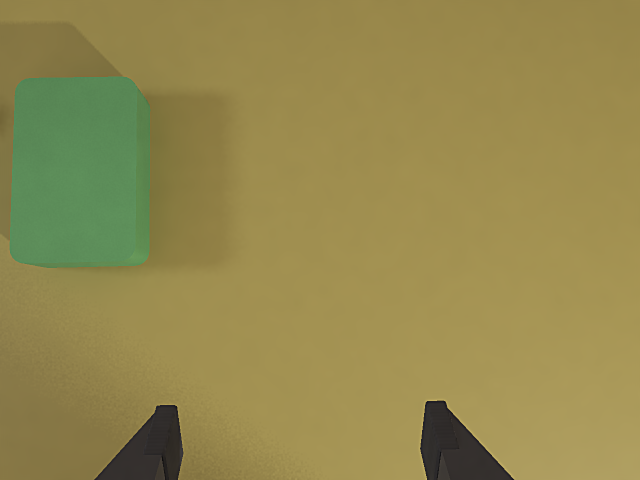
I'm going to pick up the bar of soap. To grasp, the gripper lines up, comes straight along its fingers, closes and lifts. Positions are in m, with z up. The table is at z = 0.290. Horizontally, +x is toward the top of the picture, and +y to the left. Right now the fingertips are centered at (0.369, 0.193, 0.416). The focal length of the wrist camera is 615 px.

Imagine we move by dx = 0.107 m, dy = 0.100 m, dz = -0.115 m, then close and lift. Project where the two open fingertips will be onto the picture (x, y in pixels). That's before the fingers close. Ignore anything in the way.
(16, 144) and (154, 144)

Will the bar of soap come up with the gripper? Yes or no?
Yes
